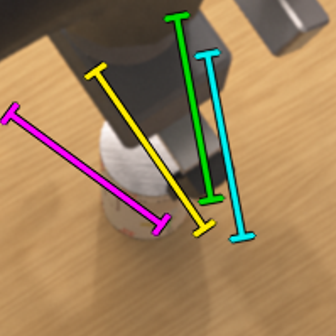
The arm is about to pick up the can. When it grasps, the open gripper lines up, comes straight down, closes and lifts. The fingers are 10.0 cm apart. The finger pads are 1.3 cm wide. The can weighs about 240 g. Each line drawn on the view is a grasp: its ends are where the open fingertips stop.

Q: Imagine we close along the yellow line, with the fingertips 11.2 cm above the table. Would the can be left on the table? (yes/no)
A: no
